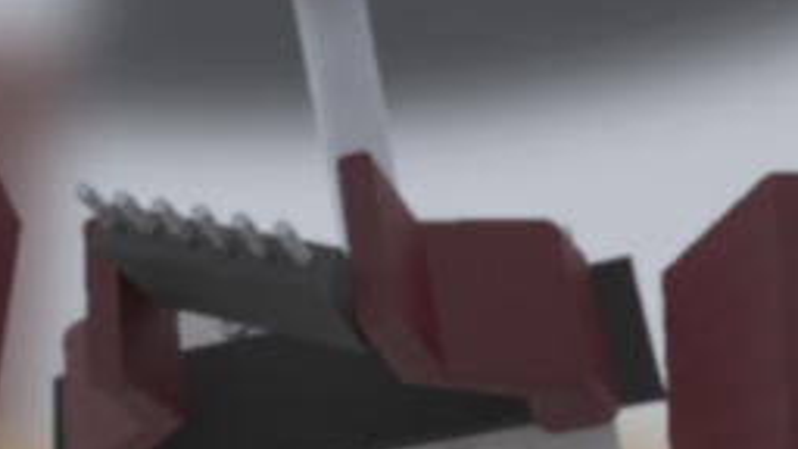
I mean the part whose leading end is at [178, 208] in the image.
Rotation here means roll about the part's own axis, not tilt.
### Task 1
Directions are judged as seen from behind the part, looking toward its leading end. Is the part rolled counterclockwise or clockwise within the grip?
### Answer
Counterclockwise
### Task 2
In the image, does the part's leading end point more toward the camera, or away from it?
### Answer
Toward
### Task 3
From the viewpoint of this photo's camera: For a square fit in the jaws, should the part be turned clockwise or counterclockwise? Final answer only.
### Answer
Counterclockwise
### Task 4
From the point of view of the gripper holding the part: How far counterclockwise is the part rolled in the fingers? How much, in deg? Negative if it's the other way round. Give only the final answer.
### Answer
25
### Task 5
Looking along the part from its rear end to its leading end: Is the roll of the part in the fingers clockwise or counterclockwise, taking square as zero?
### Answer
Counterclockwise
